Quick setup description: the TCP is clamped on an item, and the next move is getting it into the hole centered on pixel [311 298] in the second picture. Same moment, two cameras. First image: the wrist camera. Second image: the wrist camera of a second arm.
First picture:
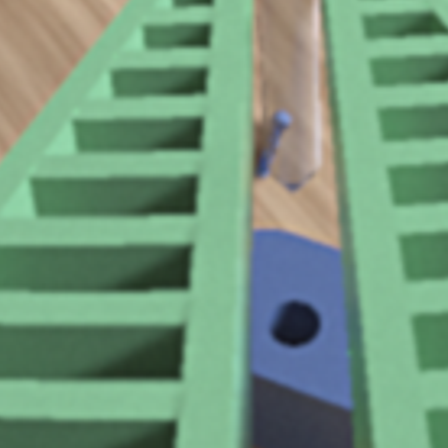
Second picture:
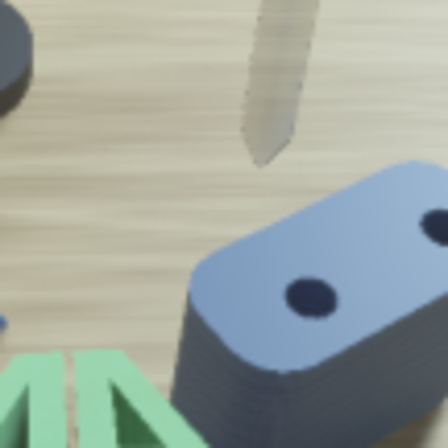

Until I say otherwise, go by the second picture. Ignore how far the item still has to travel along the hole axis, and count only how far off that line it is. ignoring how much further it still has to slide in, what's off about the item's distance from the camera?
it's too far
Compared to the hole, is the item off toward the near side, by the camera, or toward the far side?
Toward the far side, 4.8 mm.
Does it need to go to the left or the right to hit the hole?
right
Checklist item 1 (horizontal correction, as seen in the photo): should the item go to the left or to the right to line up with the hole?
Right
